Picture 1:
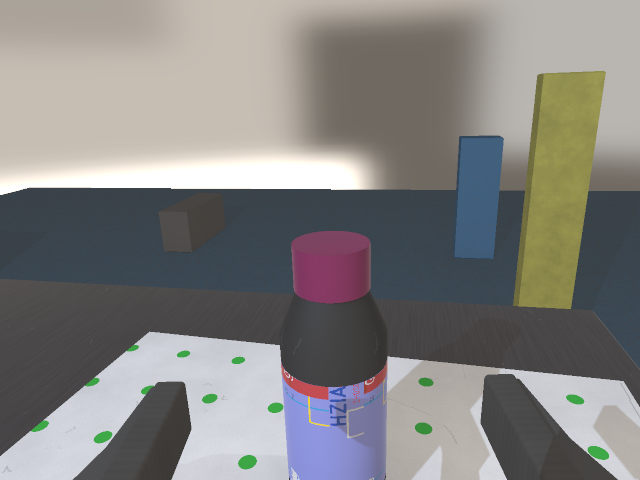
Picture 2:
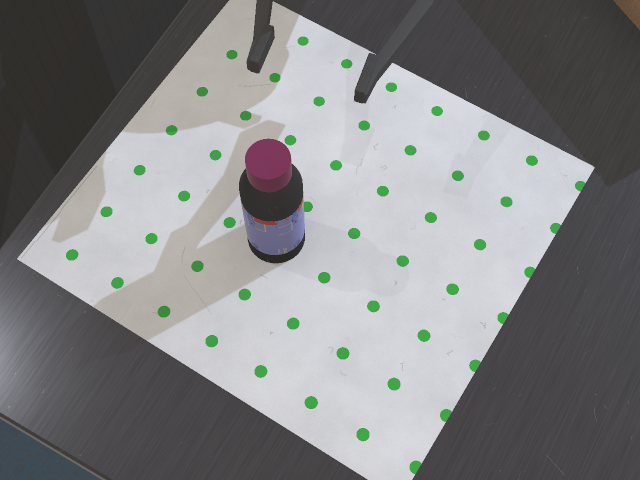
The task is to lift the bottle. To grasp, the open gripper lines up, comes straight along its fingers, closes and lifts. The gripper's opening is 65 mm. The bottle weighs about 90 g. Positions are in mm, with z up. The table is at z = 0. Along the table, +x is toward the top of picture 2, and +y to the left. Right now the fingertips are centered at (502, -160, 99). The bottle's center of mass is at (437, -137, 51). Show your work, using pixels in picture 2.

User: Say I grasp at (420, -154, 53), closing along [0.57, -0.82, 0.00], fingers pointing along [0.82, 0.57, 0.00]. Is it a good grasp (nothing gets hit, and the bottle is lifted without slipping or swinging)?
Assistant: Open fingertips: (256, 254) and (339, 202)
Their height above the table: 53 mm
Way in: clear.
Between the pads: nothing. They close 4 mm short of it.
Answer: No.
